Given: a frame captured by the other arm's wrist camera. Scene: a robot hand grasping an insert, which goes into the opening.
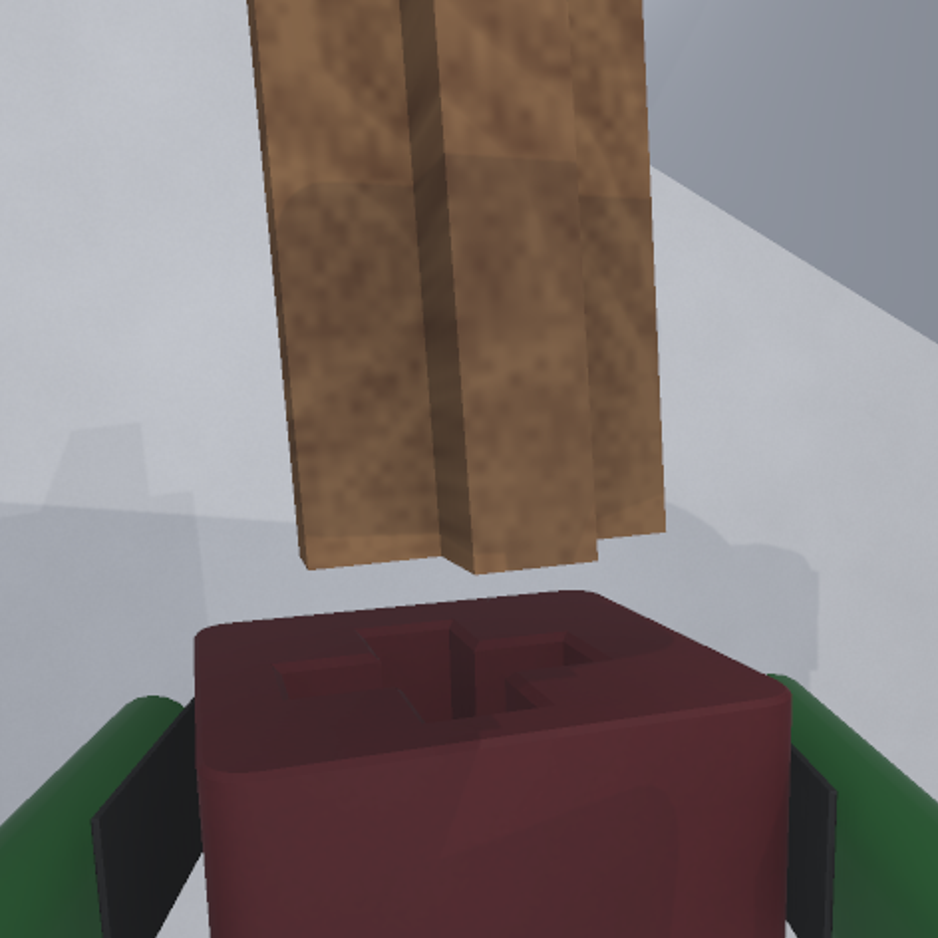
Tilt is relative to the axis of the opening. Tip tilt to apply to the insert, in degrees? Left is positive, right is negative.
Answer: +2.3°

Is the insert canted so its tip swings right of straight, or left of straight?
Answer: Right

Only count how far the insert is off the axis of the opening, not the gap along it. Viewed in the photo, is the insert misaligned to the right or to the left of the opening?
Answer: Right

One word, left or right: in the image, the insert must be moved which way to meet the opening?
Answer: left

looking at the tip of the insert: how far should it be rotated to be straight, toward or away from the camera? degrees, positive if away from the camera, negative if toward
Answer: +2.1°

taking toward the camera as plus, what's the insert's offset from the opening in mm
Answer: +15.5 mm
